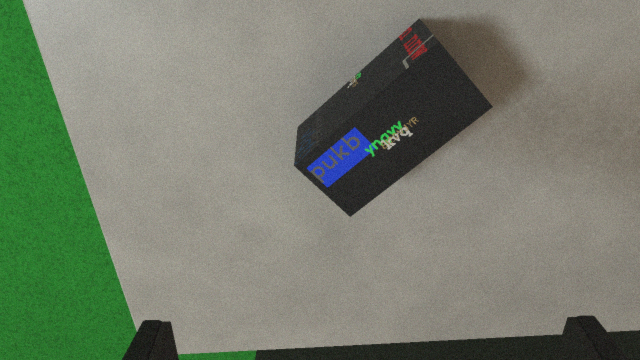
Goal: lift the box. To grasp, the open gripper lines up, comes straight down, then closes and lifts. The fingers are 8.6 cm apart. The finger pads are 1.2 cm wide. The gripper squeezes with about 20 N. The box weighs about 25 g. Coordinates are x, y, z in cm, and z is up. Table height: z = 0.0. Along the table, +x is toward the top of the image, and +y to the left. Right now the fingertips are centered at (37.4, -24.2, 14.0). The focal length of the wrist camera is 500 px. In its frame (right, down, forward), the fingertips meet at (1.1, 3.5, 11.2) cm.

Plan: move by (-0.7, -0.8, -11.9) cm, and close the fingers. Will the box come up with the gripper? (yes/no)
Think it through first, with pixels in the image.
Open fingertips: (262, 142) and (459, 139)
Their height above the table: 2.1 cm
Way in: clear.
The fingers overlap it by 1.9 cm from their tips.
Width at the pads: 5.8 cm
Once gripped, the pads press on it about 10° from head-on.
Weight: about 25 g
Center of mass: (384, 118), 1.4 cm horizontally from the middle of where it's gripped
The pads can hold that.
Answer: yes
